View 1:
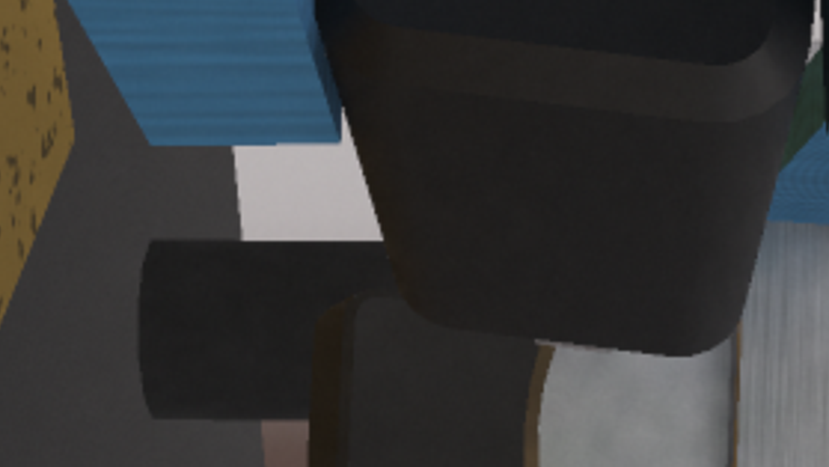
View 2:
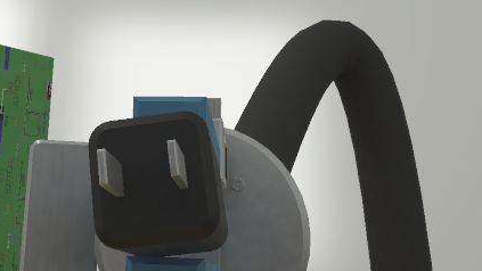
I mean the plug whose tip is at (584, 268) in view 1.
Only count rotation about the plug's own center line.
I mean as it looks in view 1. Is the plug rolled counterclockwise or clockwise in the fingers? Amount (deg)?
clockwise, 8 degrees
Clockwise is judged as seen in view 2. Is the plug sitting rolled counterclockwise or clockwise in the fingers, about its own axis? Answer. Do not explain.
counterclockwise
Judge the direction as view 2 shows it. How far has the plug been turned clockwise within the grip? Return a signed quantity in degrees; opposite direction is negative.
-8
